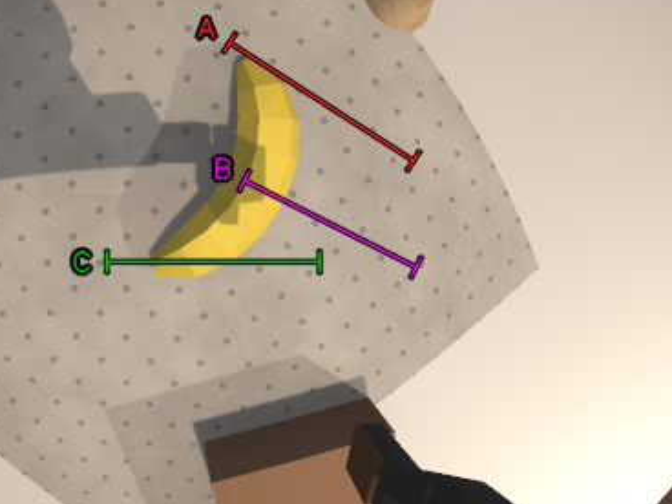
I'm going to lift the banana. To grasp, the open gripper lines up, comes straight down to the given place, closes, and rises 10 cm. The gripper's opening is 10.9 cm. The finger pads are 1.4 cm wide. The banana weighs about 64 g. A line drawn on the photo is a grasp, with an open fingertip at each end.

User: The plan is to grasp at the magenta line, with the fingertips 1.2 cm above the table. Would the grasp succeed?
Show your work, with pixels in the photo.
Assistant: Open fingertips: (244, 180) and (416, 267)
Way in: a finger hits the banana at (249, 180).
Answer: No.
